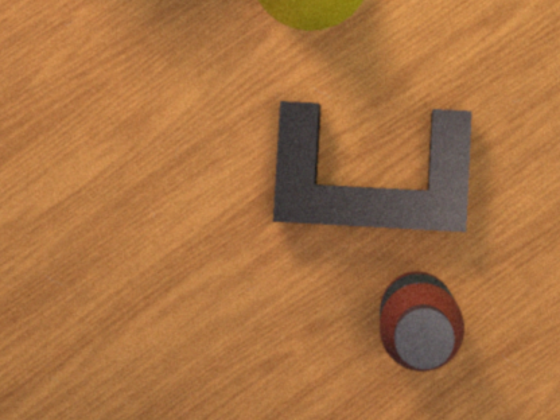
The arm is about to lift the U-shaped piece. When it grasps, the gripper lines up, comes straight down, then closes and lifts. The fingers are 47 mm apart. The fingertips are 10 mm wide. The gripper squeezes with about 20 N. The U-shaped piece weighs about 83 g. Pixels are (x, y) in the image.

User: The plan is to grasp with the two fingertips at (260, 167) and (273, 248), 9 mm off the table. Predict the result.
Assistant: A finger catches its edge, and pushes it aside.
